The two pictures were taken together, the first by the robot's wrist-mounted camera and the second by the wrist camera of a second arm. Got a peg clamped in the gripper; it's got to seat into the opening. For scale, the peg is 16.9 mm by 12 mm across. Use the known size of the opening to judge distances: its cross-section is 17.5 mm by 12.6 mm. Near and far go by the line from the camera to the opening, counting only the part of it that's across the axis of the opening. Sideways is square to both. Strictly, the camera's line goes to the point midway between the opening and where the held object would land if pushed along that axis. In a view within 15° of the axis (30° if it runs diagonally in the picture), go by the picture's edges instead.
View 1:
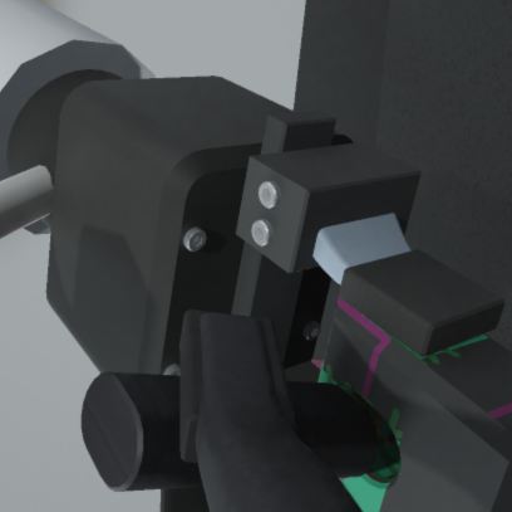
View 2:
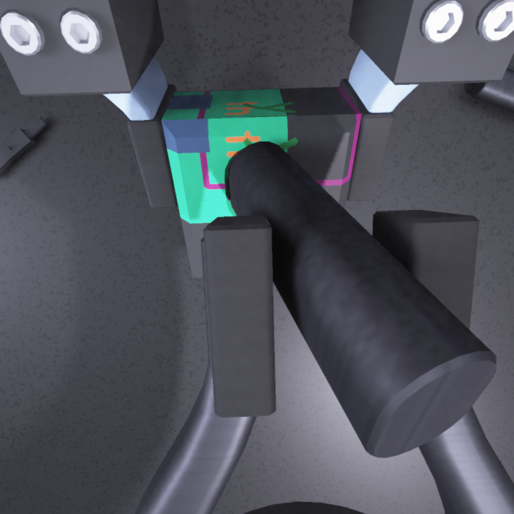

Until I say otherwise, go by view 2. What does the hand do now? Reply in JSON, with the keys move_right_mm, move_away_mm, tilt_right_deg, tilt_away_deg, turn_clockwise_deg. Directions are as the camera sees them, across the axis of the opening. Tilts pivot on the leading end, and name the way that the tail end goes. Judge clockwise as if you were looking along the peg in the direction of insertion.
{"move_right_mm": 0.0, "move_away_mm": 2.4, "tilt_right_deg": -17, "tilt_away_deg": 1, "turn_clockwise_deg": 0}
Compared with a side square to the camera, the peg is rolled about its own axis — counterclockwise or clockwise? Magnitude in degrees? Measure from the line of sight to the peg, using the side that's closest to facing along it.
31° clockwise
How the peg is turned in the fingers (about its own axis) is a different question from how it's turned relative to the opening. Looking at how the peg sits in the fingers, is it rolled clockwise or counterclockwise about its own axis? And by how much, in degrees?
0°
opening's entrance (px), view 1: (358, 434)
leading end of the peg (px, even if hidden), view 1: (341, 428)
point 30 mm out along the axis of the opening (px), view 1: (215, 487)
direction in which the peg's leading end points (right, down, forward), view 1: [0.81, 0.23, 0.54]
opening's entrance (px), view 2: (259, 189)
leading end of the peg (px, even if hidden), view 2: (259, 183)
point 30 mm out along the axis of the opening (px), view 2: (267, 299)
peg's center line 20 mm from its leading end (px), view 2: (302, 240)
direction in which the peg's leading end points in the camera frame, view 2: [-0.32, -0.60, 0.74]
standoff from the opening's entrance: 1.8 mm
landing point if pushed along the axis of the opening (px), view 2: (258, 178)
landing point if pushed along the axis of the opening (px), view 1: (349, 425)
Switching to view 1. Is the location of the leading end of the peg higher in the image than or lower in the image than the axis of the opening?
higher
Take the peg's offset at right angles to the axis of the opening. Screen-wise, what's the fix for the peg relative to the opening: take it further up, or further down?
Take it further down on the screen.
